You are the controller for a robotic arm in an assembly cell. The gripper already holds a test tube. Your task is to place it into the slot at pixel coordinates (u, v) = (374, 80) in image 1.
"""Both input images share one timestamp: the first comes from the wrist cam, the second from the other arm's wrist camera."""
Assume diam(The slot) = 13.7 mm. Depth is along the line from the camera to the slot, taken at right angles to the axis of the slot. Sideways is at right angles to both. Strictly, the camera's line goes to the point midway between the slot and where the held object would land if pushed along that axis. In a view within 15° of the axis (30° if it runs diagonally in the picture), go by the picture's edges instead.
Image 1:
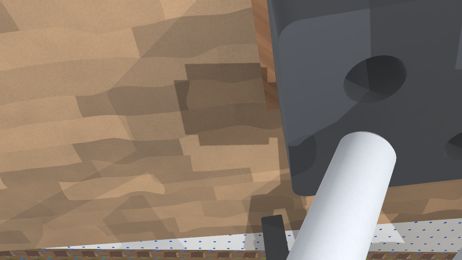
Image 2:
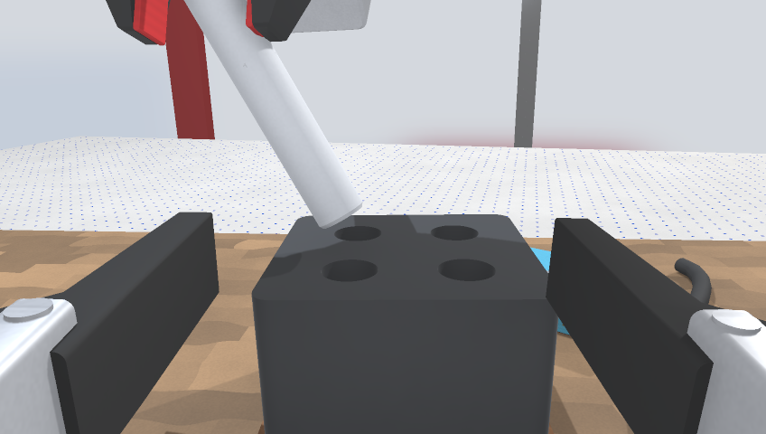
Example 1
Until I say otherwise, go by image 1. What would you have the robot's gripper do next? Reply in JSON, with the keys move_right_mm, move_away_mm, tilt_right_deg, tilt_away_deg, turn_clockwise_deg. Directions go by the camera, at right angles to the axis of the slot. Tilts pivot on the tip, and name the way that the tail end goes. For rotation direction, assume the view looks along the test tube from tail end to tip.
{"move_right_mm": 6.7, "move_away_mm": -11.8, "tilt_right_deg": 25, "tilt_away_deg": 15, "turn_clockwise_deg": 0}
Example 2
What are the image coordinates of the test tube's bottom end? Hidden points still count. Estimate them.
(367, 150)
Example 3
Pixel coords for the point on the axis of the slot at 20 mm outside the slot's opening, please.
(404, 149)
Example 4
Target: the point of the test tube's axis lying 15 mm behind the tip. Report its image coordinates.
(349, 198)
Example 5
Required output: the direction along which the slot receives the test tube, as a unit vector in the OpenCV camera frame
[-0.02, -0.73, 0.68]
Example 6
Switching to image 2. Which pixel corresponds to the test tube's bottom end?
(342, 217)
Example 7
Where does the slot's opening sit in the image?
(357, 233)
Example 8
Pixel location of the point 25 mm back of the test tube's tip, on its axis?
(292, 132)
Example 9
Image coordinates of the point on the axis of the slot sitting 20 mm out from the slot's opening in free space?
(355, 164)
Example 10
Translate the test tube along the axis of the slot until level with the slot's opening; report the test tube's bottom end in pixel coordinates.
(344, 249)
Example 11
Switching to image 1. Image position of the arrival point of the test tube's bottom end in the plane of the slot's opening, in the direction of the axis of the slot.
(358, 123)
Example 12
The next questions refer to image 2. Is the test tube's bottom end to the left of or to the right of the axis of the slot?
left
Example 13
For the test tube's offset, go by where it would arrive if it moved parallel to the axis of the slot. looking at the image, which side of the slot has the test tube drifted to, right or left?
left
